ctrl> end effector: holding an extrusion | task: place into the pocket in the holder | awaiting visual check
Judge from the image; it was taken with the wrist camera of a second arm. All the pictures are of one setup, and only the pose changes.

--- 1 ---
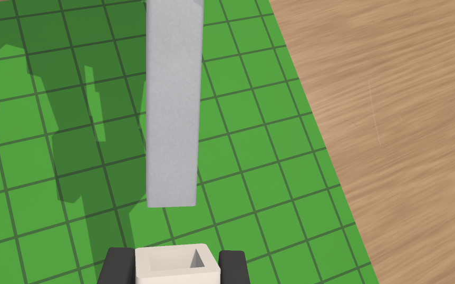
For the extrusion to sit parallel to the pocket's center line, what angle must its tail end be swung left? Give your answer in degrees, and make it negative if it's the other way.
1.1
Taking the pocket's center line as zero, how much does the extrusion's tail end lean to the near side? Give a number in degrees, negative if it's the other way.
9.0
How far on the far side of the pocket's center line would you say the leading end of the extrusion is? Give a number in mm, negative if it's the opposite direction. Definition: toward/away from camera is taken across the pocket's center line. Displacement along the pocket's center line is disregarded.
0
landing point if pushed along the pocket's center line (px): [170, 258]
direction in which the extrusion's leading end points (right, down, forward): [-0.06, 0.96, 0.27]

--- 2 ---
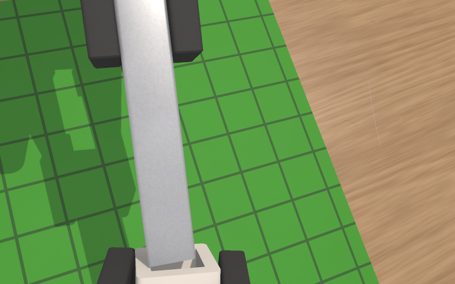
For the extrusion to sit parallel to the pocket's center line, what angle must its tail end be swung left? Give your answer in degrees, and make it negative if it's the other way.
-6.8
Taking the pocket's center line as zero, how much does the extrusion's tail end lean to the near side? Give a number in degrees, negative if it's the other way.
-1.3
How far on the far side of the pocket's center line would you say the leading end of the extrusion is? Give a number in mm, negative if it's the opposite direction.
0
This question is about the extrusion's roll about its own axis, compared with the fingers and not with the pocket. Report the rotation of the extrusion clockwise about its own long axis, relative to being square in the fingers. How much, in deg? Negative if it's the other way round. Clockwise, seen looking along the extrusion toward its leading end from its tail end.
0.6
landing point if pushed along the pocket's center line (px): [170, 258]
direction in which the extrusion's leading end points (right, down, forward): [0.10, 0.99, 0.12]
